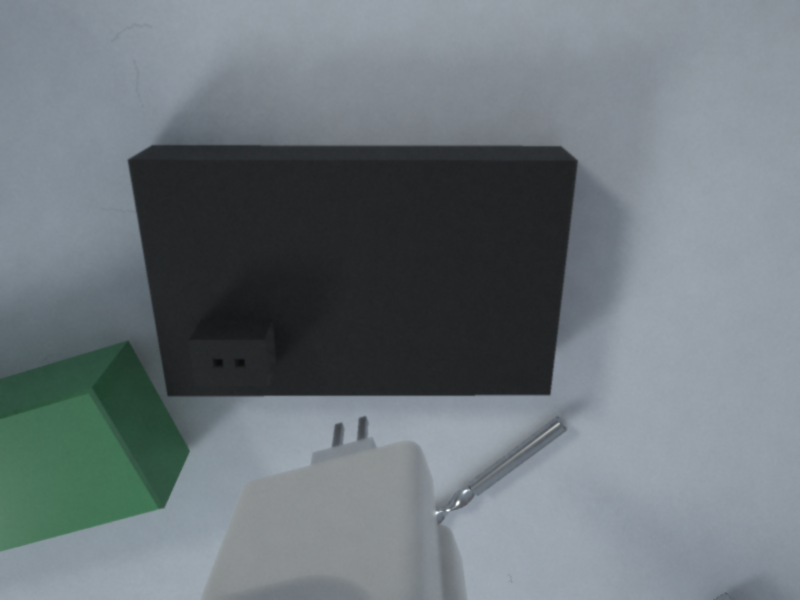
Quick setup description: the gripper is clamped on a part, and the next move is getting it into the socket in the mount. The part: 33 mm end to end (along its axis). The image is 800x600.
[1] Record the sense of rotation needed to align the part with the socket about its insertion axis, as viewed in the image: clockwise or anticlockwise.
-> clockwise

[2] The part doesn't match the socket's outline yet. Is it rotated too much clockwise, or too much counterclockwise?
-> It's rotated too much counterclockwise.

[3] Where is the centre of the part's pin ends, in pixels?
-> (351, 423)

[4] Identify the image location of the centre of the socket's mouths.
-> (229, 363)

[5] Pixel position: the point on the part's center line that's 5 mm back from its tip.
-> (349, 445)

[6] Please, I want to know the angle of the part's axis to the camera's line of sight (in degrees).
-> 35

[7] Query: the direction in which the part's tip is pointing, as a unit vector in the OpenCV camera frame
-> [-0.01, -0.41, 0.91]

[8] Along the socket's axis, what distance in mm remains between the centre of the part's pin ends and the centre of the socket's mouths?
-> 15.5 mm

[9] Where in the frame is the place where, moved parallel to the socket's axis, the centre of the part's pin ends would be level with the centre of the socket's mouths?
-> (357, 366)

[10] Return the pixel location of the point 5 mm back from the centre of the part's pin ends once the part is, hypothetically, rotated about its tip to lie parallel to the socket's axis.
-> (349, 445)

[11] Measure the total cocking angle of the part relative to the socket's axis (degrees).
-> 0

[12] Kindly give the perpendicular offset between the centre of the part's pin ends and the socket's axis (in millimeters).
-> 20.4
